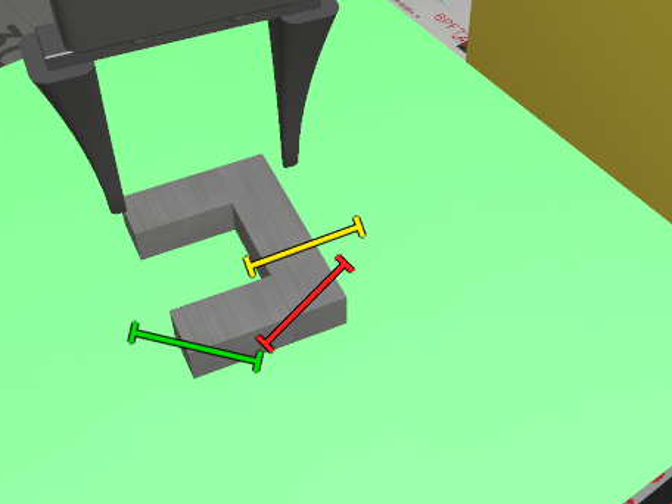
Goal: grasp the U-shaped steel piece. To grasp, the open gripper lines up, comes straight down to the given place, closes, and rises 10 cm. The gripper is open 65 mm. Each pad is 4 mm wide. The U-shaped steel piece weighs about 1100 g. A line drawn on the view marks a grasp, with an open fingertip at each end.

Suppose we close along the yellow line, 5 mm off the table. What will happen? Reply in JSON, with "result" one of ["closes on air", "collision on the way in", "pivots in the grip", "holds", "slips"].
{"result": "holds"}
